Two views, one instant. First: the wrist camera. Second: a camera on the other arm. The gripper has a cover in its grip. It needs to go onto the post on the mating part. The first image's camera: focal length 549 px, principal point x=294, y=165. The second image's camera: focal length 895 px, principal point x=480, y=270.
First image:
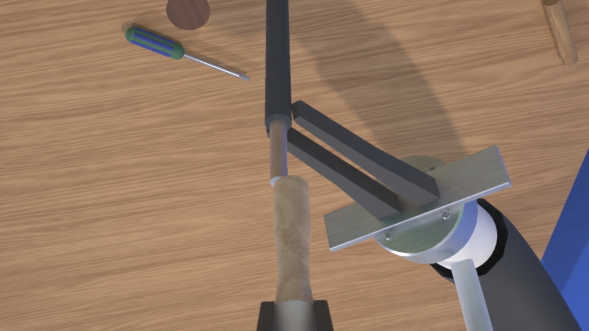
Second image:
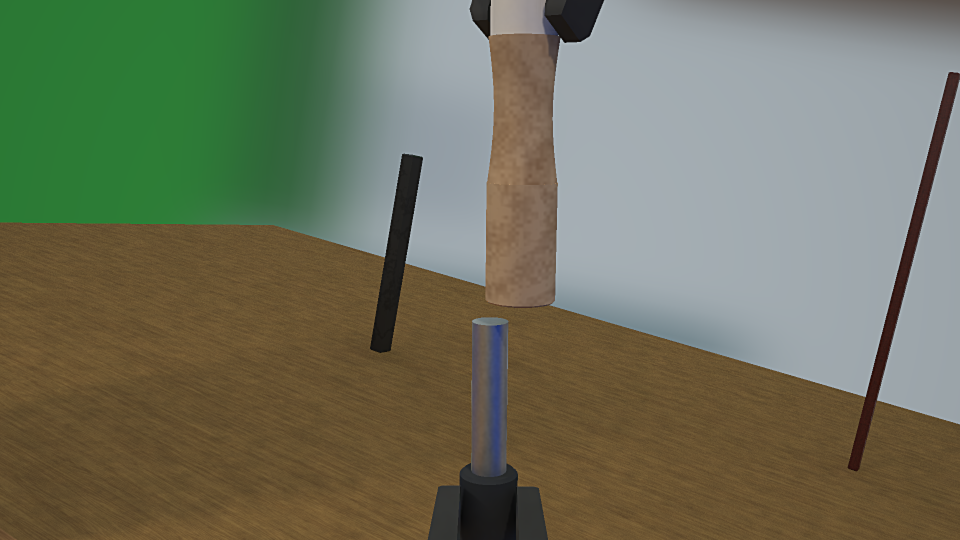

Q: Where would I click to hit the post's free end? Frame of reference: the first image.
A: x=278, y=182
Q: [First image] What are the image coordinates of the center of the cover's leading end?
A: x=291, y=185
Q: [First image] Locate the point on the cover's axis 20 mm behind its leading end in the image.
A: x=292, y=236
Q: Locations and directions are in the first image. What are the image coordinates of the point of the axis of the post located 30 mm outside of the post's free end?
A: x=279, y=258
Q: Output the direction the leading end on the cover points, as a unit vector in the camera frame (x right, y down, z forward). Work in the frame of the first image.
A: [-0.02, -0.79, 0.62]
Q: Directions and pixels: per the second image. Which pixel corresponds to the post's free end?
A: x=490, y=321
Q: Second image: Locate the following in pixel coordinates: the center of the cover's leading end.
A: x=520, y=301
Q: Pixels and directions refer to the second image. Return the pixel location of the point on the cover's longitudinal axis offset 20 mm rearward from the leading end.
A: x=522, y=184
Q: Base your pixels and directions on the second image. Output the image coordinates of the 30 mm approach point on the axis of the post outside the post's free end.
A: x=492, y=146
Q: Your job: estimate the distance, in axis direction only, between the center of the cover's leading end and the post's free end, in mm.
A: 4
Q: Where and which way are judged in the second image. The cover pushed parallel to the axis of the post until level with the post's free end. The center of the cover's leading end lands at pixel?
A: x=519, y=321
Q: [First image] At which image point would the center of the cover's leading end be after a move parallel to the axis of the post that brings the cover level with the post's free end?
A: x=290, y=176
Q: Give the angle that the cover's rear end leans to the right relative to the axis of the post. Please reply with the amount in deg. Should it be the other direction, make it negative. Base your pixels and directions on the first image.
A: 0
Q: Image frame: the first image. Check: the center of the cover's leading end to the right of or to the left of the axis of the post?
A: right
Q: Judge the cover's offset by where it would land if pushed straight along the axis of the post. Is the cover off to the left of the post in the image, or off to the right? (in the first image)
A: It's off to the right.
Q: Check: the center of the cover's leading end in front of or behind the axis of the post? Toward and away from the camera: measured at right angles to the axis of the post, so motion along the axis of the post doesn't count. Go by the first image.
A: in front
